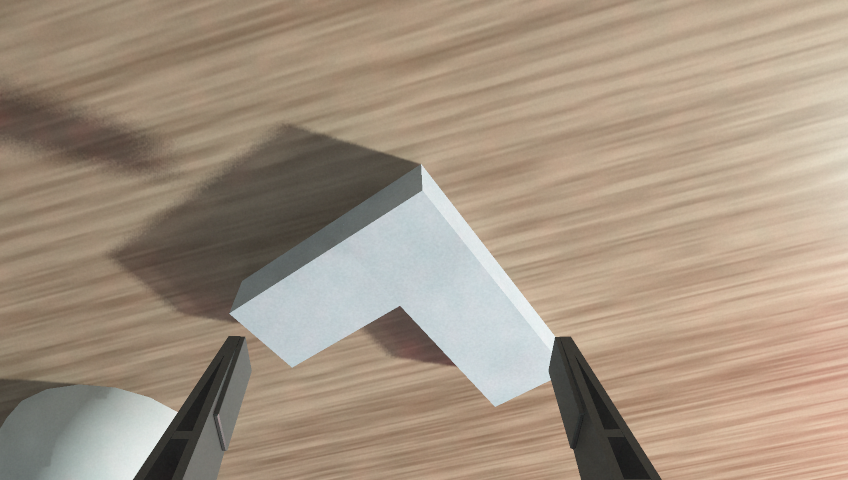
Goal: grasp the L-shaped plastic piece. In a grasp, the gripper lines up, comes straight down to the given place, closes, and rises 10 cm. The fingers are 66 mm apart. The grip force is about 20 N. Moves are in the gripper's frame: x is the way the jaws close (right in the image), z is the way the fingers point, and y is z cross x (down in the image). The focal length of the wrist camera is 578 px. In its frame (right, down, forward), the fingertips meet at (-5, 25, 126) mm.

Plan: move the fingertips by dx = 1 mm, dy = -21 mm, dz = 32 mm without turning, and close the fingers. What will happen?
It slips out as the fingers close.
